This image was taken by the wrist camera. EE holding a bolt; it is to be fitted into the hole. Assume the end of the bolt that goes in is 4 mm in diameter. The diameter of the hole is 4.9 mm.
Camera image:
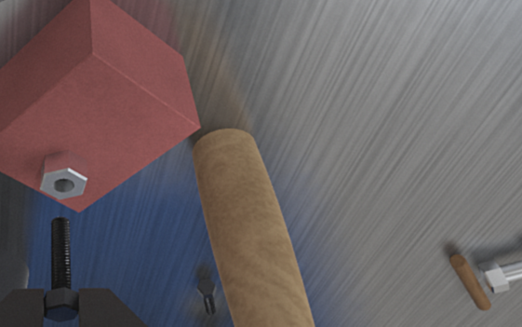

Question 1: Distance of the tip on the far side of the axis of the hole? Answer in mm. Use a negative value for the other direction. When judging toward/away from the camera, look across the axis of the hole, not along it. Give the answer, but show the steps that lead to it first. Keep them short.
Tip at (60, 221), hole at (63, 185)
Gap along the axis ≈ 10.1 mm
Pushed straight in, it lands at (60, 182)
Its miss has a component of 2.6 px to the near side
Scale that way ≈ 2.82 px/mm
Offset = 2.6 / 2.82 = 0.9 mm
Answer: -0.9

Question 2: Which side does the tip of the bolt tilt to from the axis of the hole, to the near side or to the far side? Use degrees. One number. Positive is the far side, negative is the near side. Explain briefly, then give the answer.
Tip at (60, 221)
10 mm back along its center line: (60, 266)
If it were straight, that would be at (59, 265)
The difference has a component of 0.9 px to the far side
At about 2.78 px/mm, that's 0.9 / 2.78 = 0.3 mm
Its rear end leans asin(0.3 / 10) = 2° that way, so its tip points to the near side
Answer: -2

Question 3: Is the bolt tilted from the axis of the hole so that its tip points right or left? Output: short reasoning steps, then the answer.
Tip at (60, 221)
10 mm back along its center line: (60, 266)
If it were straight, that would be at (59, 265)
The difference has a component of 1.4 px right
At about 5.08 px/mm, that's 1.4 / 5.08 = 0.3 mm
Its rear end leans asin(0.3 / 10) = 2° that way, so its tip points left
Answer: left

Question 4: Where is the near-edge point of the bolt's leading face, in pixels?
(60, 216)

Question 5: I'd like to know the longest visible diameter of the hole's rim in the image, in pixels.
22

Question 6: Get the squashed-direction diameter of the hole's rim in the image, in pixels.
14
